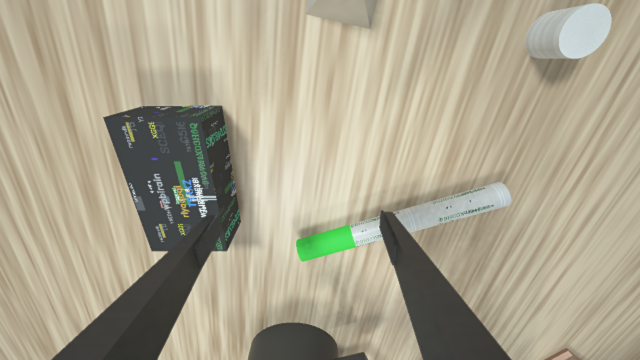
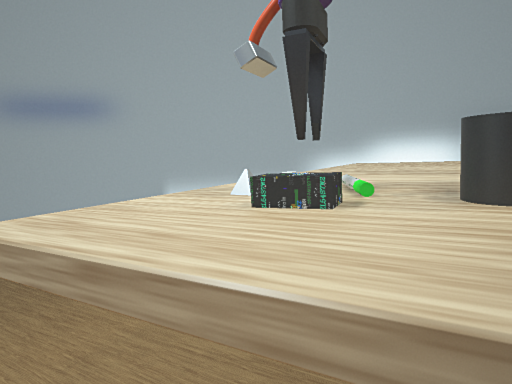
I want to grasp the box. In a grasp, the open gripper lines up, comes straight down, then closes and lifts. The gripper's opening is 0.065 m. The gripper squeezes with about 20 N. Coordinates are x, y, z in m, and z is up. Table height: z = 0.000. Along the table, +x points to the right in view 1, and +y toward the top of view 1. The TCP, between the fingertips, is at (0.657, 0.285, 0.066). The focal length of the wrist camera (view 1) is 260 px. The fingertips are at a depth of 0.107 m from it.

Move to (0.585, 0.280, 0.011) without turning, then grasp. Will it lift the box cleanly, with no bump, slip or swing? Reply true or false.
true

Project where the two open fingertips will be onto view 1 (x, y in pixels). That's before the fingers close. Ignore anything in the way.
(135, 175) and (241, 173)

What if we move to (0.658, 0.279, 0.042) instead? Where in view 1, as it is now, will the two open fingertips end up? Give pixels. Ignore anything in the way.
(240, 204) and (369, 201)

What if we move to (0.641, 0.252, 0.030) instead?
(223, 232) and (333, 230)

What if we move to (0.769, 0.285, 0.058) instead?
(483, 211) and (633, 208)

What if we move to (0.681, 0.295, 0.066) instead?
(277, 201) and (442, 197)

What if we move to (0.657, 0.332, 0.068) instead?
(195, 104) and (395, 99)

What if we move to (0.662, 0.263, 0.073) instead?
(234, 274) and (388, 271)

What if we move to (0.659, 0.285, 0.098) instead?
(191, 283) and (408, 279)
